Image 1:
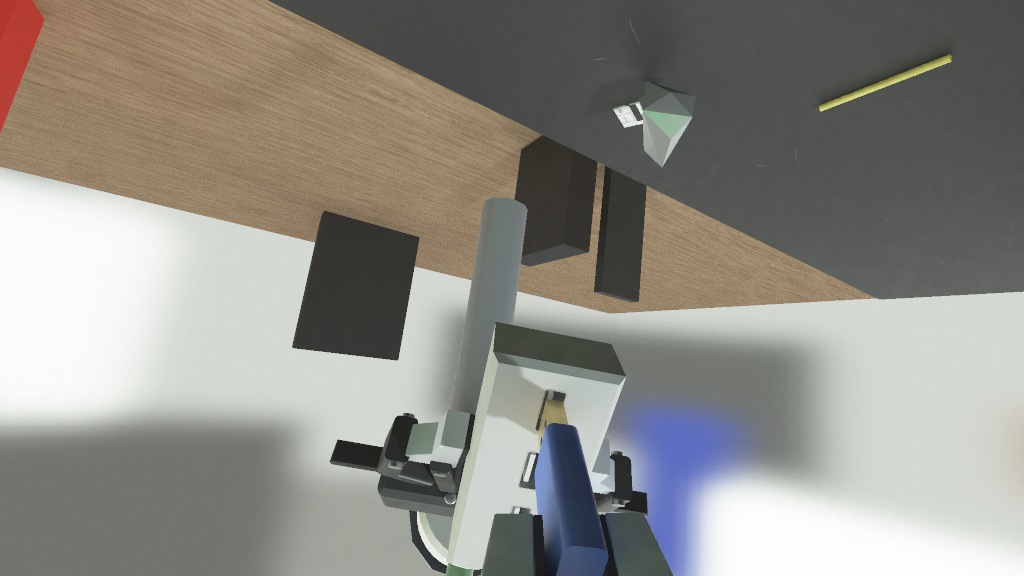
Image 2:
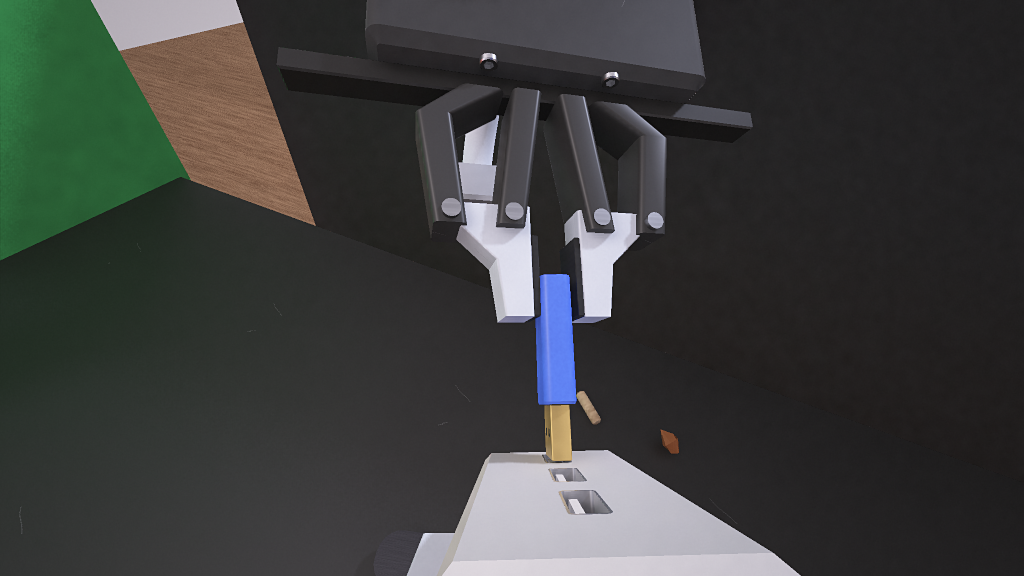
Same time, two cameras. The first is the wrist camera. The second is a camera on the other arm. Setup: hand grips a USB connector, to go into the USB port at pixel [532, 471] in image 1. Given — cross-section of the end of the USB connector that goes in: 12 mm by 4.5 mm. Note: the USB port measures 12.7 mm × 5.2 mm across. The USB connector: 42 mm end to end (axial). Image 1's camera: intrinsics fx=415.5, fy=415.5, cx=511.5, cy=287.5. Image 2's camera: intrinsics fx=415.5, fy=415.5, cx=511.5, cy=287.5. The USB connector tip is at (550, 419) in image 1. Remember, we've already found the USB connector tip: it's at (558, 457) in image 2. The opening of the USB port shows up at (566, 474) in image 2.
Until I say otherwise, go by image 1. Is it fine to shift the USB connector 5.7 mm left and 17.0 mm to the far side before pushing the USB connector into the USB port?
Not yet. Roll the USB connector 2.3° clockwise, as seen from its back end. Then make that move, and slide it straight in.
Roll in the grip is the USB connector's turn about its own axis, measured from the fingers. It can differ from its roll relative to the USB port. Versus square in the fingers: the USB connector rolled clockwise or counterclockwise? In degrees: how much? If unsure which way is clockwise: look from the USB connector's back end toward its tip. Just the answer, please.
Clockwise, 11.0°
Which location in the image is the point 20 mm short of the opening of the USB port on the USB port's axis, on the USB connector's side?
(536, 538)
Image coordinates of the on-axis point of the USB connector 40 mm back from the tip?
(574, 571)
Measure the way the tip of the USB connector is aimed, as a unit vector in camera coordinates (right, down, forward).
[-0.01, -0.33, 0.94]
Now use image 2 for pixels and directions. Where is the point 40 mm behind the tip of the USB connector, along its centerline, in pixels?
(551, 291)
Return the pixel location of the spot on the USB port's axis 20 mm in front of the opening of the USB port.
(560, 367)
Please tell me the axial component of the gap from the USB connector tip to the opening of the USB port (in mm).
0.4 mm
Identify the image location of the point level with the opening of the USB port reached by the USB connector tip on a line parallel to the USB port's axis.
(558, 459)
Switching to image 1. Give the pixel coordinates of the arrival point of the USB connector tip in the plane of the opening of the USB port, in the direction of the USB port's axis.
(550, 418)
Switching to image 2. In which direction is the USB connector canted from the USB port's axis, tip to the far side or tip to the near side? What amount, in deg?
Near side, 2.0°
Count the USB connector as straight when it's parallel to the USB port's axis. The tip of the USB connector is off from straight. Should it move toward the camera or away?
away
